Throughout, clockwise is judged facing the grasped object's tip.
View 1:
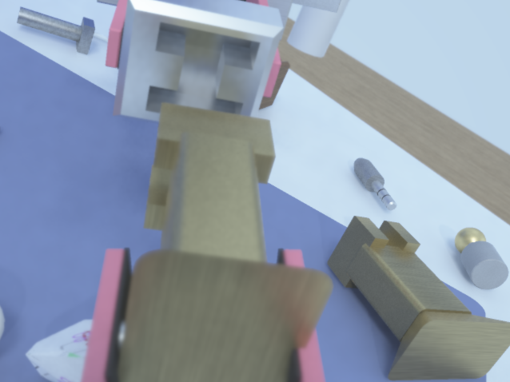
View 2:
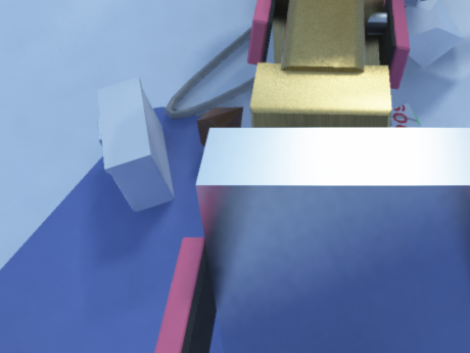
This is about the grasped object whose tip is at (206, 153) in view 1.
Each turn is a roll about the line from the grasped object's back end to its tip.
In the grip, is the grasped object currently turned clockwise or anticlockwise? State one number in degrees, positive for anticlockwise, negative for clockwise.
10
